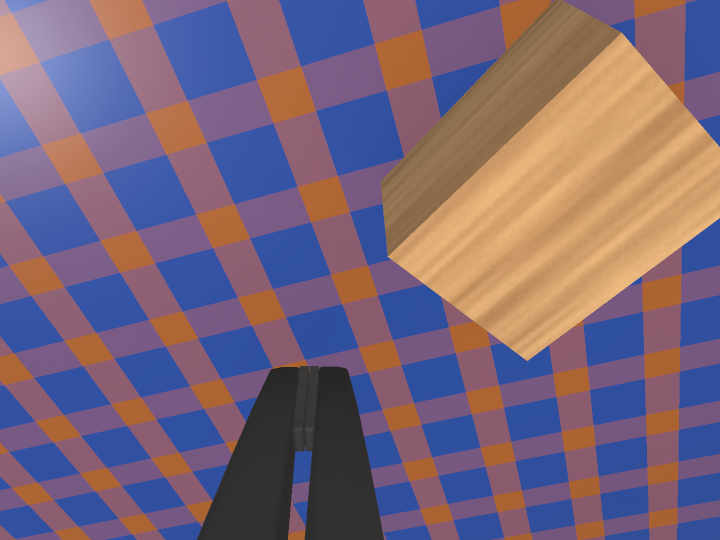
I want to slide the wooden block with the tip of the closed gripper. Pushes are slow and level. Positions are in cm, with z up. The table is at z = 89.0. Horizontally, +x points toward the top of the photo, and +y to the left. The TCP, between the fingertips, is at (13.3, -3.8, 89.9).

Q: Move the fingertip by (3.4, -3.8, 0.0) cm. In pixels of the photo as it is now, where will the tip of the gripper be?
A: (505, 239)

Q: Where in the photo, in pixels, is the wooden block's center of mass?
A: (541, 185)

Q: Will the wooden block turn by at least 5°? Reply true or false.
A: true

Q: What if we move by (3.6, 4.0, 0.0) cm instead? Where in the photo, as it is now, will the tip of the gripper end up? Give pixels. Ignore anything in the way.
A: (78, 233)

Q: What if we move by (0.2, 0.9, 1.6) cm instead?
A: (257, 425)

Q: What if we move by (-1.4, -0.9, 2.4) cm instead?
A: (350, 517)
